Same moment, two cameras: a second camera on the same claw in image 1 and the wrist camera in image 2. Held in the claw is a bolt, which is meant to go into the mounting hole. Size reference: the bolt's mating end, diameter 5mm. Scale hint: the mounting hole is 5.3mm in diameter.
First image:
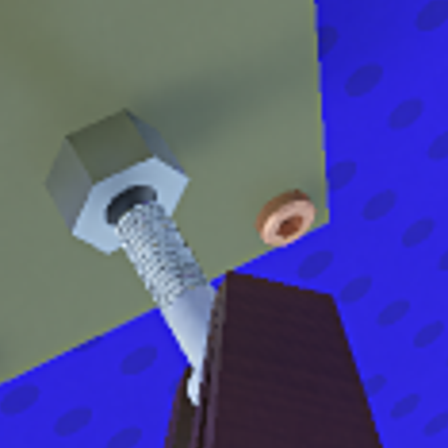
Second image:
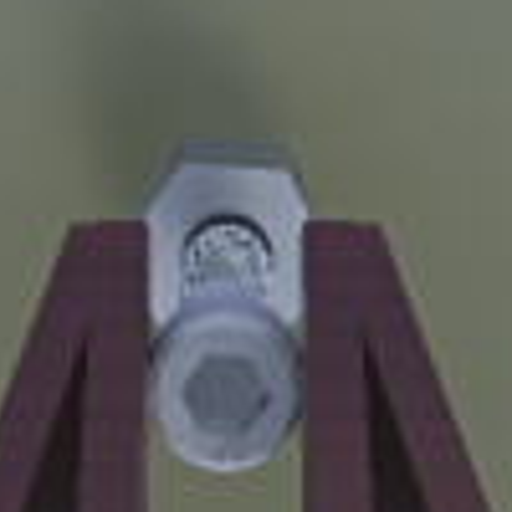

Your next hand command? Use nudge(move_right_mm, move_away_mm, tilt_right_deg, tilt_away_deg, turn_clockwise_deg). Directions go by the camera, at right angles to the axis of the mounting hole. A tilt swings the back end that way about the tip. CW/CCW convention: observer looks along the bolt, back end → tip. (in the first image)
nudge(0.0, 0.1, 0, 0, 0)
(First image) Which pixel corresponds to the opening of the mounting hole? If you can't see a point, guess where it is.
(130, 205)
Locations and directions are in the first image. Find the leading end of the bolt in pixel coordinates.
(140, 221)
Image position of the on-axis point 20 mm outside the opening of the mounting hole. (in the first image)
(231, 374)
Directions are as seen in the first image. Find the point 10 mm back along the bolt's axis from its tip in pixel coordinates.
(188, 302)
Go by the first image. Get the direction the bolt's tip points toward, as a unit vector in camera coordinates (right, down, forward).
[-0.47, -0.56, 0.68]
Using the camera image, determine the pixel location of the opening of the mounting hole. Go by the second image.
(227, 257)
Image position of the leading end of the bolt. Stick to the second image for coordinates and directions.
(226, 267)
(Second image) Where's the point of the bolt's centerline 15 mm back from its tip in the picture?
(225, 352)
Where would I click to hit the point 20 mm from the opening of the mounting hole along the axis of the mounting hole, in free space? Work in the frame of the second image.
(227, 369)
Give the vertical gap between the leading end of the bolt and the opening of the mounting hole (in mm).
2.0 mm
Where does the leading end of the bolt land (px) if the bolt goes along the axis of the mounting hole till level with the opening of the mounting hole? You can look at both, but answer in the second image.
(226, 257)
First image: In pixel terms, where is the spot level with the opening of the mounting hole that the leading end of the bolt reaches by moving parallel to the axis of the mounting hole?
(131, 205)
